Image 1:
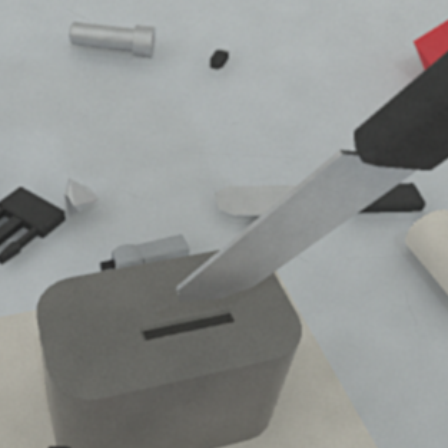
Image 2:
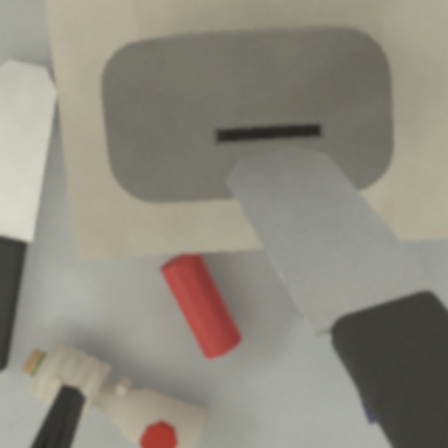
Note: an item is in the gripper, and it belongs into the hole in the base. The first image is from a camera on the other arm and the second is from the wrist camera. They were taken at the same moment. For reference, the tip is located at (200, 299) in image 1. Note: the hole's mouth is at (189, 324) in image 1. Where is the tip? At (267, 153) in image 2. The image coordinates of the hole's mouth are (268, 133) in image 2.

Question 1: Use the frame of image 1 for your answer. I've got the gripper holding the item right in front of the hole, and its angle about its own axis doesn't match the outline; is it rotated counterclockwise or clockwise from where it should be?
It's rotated 3.7° counterclockwise from where it should be.
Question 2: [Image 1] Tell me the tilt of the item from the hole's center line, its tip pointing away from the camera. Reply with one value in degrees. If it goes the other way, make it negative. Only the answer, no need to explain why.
7.0
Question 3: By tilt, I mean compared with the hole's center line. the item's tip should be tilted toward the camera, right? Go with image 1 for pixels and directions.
yes
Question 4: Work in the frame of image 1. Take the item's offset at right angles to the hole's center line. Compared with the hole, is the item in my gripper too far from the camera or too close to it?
It's too close to the camera.
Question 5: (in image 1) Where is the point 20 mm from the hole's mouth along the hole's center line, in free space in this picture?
(196, 278)
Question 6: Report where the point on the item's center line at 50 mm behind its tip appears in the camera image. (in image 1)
(326, 202)
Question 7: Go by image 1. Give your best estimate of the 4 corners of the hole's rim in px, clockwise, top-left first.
(142, 329), (231, 310), (235, 319), (145, 338)
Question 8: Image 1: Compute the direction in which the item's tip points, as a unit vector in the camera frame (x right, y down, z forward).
[-0.45, 0.48, 0.75]
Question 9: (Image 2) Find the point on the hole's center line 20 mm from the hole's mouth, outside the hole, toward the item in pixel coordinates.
(261, 146)
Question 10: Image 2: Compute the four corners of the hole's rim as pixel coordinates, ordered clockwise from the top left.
(215, 130), (320, 124), (321, 136), (216, 142)
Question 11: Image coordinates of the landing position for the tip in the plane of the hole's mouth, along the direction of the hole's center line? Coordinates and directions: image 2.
(272, 143)
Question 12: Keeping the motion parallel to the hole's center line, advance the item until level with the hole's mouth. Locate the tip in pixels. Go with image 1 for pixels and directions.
(195, 331)
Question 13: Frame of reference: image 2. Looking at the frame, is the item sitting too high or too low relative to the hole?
Too low
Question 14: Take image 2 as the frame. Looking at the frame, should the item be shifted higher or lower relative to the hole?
Higher
